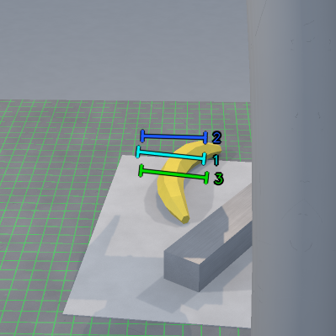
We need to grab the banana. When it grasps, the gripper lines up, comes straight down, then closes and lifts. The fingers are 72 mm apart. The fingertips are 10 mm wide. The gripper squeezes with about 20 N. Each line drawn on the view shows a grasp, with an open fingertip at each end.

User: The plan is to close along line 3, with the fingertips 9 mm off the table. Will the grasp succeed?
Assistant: Yes.
